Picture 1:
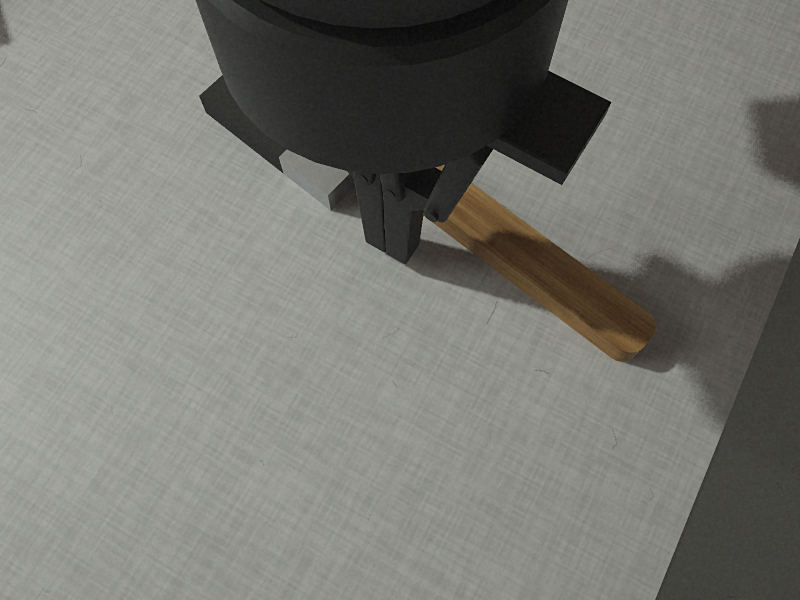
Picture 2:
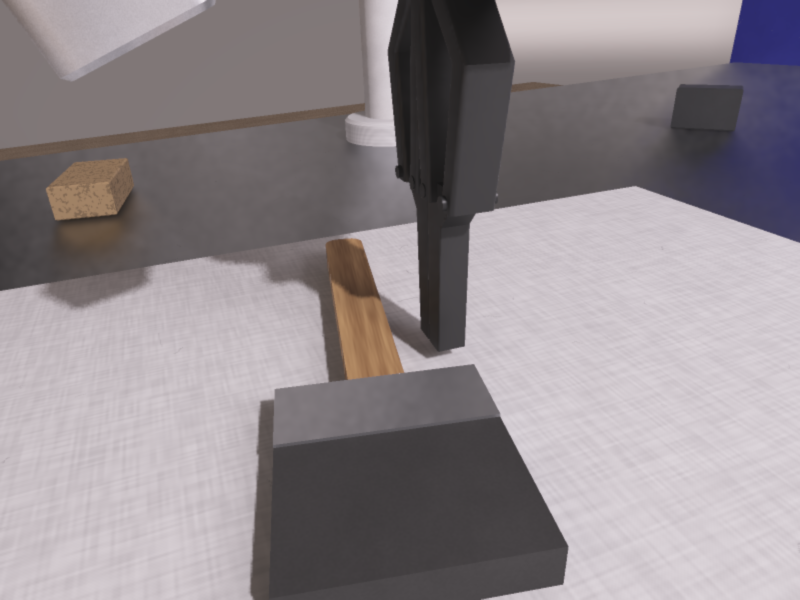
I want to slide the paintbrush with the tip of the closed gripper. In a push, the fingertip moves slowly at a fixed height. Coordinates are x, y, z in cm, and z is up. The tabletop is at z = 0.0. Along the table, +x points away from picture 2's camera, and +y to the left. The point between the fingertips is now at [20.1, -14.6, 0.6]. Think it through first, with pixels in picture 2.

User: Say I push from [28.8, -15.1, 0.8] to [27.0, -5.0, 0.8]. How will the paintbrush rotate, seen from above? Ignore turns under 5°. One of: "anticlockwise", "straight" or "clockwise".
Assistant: Center of mass: [377, 393]
Path: [440, 245] to [230, 265]
Looking along the push, its line passes 11.4 cm right of the center of mass.
Pushing on the right turns it counterclockwise.
Answer: anticlockwise
